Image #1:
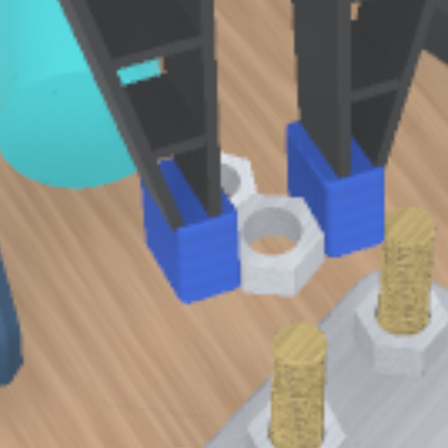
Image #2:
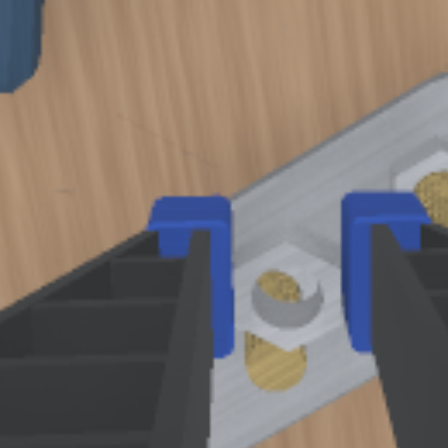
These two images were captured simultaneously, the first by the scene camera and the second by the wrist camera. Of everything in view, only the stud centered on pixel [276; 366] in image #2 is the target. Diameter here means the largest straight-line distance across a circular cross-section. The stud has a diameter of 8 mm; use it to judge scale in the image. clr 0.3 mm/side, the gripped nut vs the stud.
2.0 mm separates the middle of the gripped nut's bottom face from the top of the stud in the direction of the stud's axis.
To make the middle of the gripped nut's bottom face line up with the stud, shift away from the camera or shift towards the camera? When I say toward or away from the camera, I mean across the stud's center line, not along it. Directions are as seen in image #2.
Away
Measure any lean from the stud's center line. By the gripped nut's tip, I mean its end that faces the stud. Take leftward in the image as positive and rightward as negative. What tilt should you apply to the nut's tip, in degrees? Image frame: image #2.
5°
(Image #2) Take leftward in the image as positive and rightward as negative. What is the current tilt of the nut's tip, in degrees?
-5°
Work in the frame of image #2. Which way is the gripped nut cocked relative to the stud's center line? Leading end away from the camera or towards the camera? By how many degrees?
3 degrees towards
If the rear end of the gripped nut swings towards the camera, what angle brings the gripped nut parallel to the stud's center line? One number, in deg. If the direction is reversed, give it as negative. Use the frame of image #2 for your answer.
3
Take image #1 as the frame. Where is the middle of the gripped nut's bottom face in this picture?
(273, 259)
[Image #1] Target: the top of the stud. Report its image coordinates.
(300, 342)
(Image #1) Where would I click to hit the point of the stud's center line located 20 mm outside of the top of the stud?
(303, 249)
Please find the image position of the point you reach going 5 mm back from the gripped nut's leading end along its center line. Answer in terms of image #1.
(272, 238)
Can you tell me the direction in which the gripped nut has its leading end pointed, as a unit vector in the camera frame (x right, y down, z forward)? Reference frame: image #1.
[0.01, 0.68, 0.73]
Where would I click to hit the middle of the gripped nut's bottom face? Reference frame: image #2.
(289, 271)
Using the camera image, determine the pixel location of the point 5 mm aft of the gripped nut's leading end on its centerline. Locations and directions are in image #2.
(287, 290)
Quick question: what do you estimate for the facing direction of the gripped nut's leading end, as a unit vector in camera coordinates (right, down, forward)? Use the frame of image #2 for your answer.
[0.01, -0.42, 0.91]
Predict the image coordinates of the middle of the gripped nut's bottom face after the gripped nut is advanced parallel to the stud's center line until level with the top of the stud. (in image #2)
(289, 265)
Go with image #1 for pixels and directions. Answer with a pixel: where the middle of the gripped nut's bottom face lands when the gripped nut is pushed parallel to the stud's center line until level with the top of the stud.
(273, 268)
